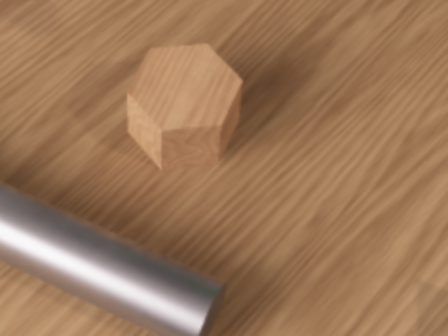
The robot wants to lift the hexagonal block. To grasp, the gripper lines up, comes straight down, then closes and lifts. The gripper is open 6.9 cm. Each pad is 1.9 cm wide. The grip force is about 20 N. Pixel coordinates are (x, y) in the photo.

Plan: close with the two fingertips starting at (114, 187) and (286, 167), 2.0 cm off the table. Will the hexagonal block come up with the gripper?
No
